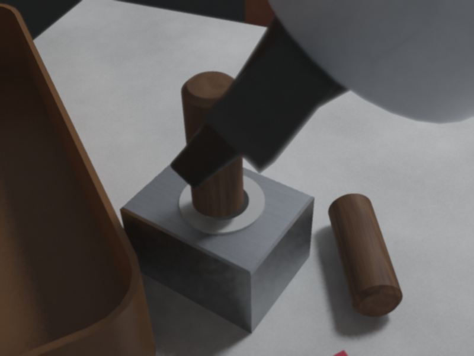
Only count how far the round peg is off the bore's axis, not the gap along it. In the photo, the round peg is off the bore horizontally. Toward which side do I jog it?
The right side
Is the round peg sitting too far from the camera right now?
No
